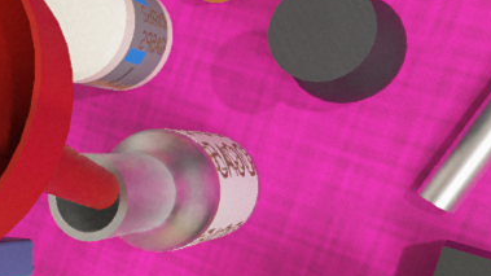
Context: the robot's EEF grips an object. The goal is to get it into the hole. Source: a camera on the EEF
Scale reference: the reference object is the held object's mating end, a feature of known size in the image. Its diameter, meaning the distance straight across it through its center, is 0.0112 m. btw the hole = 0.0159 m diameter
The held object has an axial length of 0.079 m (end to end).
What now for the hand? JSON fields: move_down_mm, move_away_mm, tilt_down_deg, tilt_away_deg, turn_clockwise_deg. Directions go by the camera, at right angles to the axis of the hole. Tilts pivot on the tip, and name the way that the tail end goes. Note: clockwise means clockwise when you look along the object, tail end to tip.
{"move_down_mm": 1.5, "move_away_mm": 4.0, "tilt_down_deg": 11, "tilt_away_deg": 5, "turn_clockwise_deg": 0}

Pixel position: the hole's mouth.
(86, 197)

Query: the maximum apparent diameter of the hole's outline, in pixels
71

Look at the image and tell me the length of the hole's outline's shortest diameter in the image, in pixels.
63

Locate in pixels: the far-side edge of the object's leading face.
(81, 190)

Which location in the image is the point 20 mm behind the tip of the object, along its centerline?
(63, 172)

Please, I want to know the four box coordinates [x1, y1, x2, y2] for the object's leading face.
[81, 169, 119, 209]

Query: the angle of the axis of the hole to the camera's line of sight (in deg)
26

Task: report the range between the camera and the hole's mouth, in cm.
17.5 cm

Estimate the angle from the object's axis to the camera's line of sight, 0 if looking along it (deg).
23

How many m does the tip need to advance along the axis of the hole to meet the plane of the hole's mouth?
0.0010 m

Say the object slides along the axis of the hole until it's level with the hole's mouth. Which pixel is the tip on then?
(102, 189)
